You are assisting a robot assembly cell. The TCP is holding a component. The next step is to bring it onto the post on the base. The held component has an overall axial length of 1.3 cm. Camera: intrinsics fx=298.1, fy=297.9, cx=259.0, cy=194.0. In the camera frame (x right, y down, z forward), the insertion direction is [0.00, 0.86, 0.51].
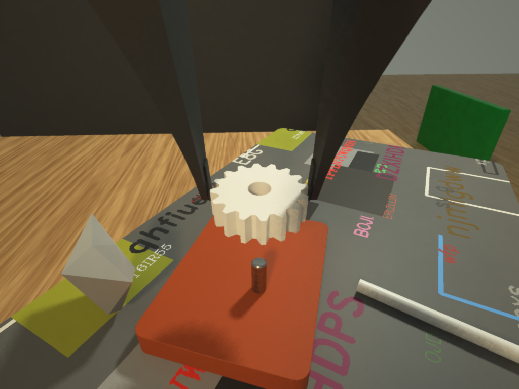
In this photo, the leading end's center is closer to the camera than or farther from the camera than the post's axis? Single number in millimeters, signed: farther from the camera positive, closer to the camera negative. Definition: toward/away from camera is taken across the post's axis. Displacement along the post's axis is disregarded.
-0.5
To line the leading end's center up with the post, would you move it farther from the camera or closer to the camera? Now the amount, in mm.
0.5 mm farther
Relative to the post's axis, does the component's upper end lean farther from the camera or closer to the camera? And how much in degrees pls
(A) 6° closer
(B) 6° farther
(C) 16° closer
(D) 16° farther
A
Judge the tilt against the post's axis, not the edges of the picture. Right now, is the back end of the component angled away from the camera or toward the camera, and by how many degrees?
Toward the camera, 6 degrees
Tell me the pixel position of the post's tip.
(259,261)
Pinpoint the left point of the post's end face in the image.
(252,261)
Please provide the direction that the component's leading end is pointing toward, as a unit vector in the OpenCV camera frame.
[0.00, 0.80, 0.60]
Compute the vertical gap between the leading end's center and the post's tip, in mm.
32.9
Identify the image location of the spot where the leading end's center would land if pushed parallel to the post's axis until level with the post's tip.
(259,262)
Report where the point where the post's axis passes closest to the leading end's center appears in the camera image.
(258,210)
